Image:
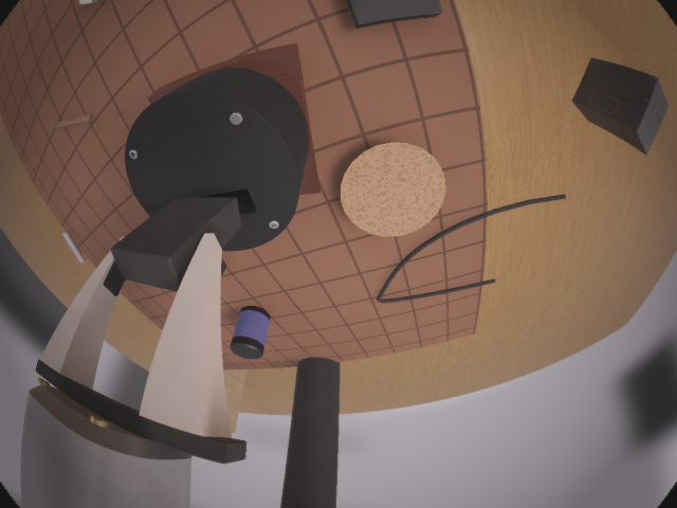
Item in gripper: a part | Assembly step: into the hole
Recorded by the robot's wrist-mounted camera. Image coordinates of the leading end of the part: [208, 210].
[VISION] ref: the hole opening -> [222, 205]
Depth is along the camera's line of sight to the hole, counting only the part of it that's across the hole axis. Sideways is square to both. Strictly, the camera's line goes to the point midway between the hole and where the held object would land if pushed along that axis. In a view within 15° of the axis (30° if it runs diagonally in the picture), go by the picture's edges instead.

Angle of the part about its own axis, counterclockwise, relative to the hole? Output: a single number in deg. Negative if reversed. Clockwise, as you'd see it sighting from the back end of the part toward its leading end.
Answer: -6

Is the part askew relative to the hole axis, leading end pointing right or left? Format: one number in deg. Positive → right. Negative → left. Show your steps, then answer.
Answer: Leading end at [208, 210]
50 mm back along its center line: [146, 266]
If it were straight, that would be at [173, 292]
The difference has a component of 33.0 px left
At about 2.35 px/mm, that's 33.0 / 2.35 = 14.0 mm
Its back end leans asin(14.0 / 50) = 16° that way, so its leading end points right
Answer: 16

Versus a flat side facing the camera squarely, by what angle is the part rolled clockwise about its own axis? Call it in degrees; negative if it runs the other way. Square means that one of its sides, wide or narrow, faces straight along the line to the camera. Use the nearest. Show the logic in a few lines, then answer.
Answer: Across its leading end, its midline runs from [206, 198] to [211, 222]
Square to the camera, that would run from [201, 200] to [216, 221]
So it's rolled about 31° clockwise
Answer: 31

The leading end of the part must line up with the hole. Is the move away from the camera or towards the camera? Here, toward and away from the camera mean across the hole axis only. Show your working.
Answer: Leading end at [208, 210], hole at [222, 205]
Gap along the axis ≈ 13.0 mm
Pushed straight in, it lands at [217, 195]
Its miss has a component of 6.7 px towards the camera
Scale that way ≈ 1.25 px/mm
Offset = 6.7 / 1.25 = 5.4 mm
Answer: Away

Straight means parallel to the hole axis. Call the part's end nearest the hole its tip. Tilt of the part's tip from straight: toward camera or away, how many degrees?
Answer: Away, 8°
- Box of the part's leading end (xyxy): [180, 198, 240, 224]
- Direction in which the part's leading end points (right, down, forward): [0.13, -0.55, 0.82]
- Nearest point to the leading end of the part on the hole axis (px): [214, 221]
